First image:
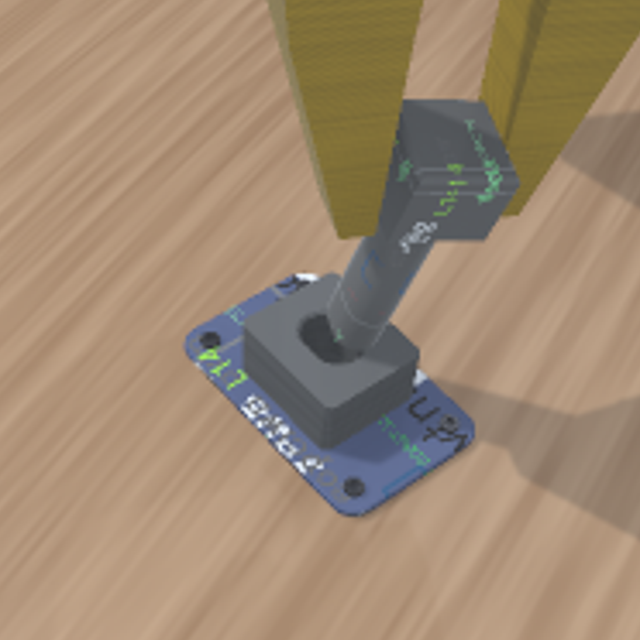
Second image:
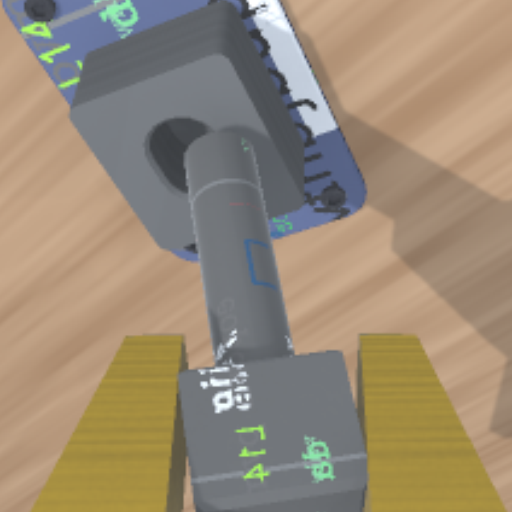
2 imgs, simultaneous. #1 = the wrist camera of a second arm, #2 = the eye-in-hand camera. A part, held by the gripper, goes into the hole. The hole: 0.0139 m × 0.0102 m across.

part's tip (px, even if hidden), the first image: (350, 325)
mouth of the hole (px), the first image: (331, 337)
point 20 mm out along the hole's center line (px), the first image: (339, 268)
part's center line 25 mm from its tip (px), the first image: (391, 251)
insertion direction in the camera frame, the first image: [-0.09, 0.61, 0.79]
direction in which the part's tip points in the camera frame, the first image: [-0.31, 0.50, 0.81]
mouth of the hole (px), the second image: (190, 161)
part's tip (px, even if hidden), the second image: (219, 161)
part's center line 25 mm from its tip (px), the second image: (244, 301)
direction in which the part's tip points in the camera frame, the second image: [-0.18, -0.84, 0.52]
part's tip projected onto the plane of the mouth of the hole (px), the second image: (220, 155)
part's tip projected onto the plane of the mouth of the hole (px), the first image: (350, 329)
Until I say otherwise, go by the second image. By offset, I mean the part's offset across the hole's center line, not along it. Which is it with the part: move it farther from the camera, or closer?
Move it farther from the camera, 1.7 mm.
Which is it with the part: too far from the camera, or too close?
Too close to the camera, 1.7 mm.
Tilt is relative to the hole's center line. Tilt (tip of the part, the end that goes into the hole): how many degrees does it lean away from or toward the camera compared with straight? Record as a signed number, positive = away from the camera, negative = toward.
-8°
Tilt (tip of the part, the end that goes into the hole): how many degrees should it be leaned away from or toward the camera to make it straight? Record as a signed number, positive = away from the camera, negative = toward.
8°
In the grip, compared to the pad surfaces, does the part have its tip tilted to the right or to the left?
left
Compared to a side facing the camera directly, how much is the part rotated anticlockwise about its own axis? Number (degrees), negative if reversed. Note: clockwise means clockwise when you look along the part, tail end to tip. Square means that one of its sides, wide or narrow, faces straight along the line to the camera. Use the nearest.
-4
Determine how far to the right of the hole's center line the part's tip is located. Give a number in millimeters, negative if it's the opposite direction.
+4.0
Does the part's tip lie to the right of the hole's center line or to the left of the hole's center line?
right
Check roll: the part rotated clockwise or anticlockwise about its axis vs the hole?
clockwise
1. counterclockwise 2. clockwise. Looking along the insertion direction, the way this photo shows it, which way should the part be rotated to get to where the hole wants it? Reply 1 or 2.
1
